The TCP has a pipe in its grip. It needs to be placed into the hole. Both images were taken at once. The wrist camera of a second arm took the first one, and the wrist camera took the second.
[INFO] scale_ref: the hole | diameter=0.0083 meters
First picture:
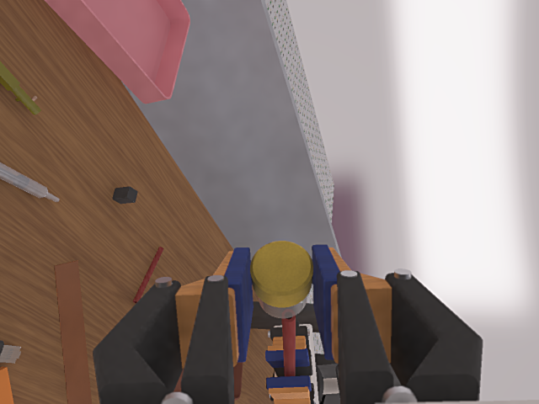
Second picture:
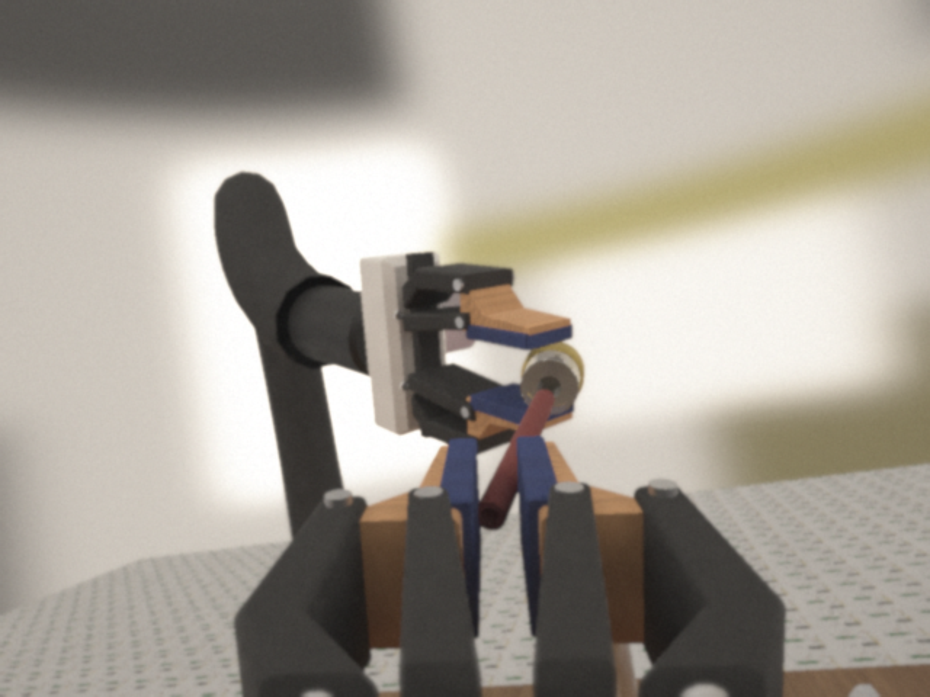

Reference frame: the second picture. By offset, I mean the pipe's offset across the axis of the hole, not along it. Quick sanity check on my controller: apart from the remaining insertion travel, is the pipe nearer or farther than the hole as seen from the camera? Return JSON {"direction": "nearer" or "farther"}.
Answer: {"direction": "nearer"}

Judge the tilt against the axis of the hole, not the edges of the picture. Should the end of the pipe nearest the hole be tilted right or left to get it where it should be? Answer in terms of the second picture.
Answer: left

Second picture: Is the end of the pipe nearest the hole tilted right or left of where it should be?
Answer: right

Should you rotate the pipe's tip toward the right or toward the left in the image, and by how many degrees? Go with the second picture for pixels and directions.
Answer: Toward the left, 3°
